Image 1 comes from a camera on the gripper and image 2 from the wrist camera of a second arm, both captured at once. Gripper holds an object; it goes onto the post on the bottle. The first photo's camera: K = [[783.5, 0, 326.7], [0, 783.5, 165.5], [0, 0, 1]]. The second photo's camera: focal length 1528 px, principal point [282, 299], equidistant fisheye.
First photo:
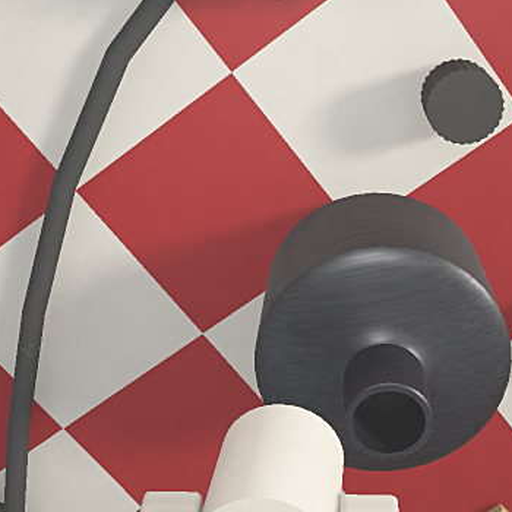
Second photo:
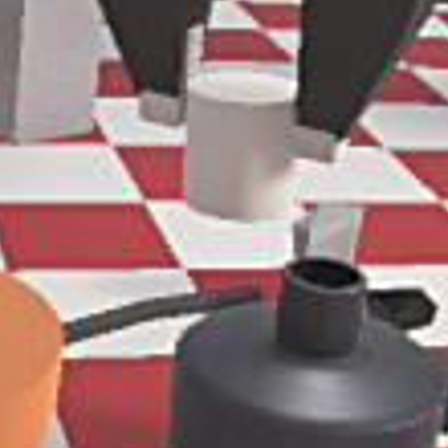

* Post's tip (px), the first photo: [388, 422]
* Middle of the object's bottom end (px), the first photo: [282, 455]
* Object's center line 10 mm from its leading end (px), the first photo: [275, 497]
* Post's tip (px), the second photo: [325, 273]
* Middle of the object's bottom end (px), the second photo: [238, 201]
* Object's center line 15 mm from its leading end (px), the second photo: [242, 125]
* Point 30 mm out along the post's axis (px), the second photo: [348, 121]
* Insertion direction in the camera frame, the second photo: [-0.12, 0.90, 0.42]
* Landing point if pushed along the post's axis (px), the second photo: [232, 249]
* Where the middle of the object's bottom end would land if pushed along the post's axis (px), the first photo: [286, 420]
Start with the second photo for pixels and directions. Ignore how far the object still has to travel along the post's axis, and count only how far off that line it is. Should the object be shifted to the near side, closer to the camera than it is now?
Yes
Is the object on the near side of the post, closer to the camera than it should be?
No
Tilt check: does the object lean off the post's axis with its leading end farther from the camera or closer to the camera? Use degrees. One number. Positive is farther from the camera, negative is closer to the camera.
-1
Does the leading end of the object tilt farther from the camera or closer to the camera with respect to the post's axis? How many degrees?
1° closer
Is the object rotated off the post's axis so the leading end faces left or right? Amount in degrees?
3° right
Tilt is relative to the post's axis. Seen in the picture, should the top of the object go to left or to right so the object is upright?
right
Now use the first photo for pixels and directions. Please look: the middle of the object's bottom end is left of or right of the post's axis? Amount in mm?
19 mm left
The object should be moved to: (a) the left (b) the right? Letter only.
b
